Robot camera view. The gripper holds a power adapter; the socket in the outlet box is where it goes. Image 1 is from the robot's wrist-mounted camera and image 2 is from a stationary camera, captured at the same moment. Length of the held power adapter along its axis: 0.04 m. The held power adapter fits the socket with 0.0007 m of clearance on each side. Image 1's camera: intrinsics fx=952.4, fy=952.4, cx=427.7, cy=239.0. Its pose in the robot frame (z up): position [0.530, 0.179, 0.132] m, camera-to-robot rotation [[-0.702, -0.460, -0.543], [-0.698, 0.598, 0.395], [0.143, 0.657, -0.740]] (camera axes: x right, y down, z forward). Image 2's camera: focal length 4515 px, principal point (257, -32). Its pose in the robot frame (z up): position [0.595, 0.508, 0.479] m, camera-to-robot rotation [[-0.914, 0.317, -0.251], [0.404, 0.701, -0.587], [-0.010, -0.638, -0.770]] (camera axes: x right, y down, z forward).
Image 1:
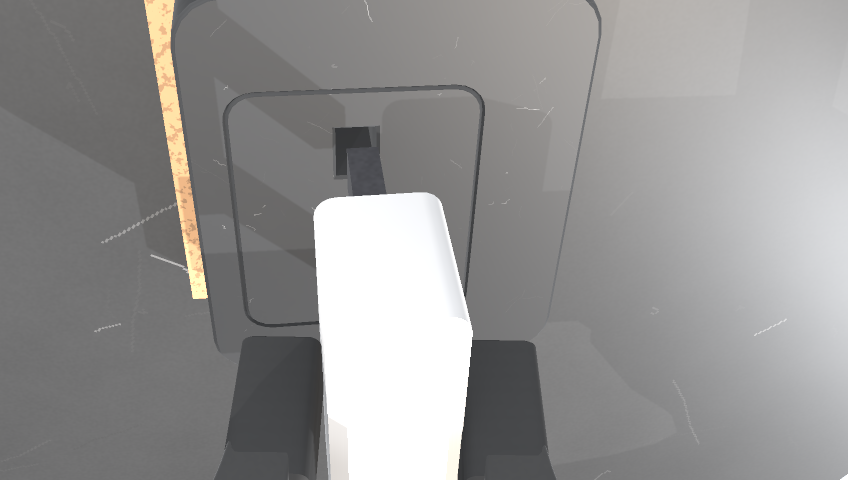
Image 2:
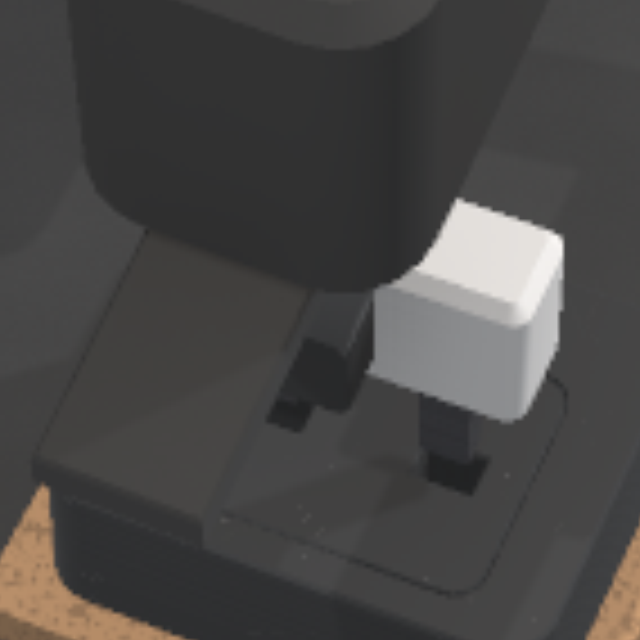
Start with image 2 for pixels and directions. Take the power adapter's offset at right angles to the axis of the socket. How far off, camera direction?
0.7 mm too far from the camera.
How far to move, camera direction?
0.7 mm toward the camera.
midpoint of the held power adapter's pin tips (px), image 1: (362, 229)
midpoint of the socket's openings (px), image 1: (356, 217)
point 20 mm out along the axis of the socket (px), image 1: (370, 320)
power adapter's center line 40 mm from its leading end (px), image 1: (397, 475)
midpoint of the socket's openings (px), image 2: (363, 434)
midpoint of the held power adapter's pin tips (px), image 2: (363, 415)
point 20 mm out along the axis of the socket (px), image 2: (365, 338)
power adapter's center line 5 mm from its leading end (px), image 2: (363, 391)
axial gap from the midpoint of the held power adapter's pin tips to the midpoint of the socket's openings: 3.2 mm
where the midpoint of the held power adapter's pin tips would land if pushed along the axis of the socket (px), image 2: (362, 430)
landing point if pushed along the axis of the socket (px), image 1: (360, 214)
